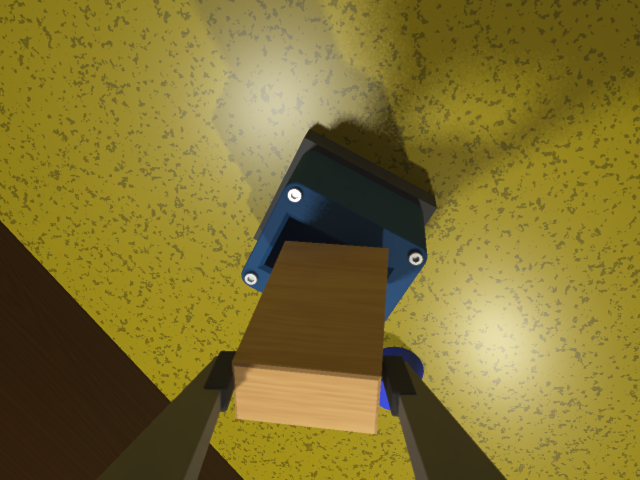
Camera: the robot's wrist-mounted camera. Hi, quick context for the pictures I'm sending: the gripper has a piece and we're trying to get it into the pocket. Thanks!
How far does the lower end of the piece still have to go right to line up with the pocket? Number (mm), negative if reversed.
-4.8
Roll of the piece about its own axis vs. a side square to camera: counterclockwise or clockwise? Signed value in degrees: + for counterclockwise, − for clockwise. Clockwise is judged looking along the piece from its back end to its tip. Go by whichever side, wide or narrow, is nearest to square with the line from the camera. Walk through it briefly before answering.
Across its tip, its midline runs from (287, 262) to (385, 270)
Square to the camera, that would run from (288, 255) to (383, 277)
So it's rolled about 10° counterclockwise
Answer: 10
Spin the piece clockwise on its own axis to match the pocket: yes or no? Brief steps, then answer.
Across its tip, its midline runs from (287, 262) to (385, 270)
Matched to the pocket, that would run from (292, 244) to (378, 288)
So it's rolled about 26° counterclockwise
Answer: yes
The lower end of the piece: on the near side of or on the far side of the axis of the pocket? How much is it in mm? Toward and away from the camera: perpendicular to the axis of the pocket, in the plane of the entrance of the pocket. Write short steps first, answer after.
Tip at (336, 266), pocket at (324, 267)
Gap along the axis ≈ 6.4 mm
Pushed straight in, it lands at (337, 260)
Its miss has a component of 10.6 px to the near side
Scale that way ≈ 1.9 px/mm
Offset = 10.6 / 1.9 = 5.6 mm
Answer: 5.6 mm to the near side
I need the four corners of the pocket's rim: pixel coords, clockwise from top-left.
(288, 217), (388, 269), (358, 315), (262, 266)
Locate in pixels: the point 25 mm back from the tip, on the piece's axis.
(329, 295)
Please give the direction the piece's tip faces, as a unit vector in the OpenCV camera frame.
[0.14, -0.43, 0.89]
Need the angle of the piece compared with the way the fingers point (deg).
17
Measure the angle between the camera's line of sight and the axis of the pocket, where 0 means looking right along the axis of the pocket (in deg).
29
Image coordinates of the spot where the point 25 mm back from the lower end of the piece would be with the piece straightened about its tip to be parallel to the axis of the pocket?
(329, 294)
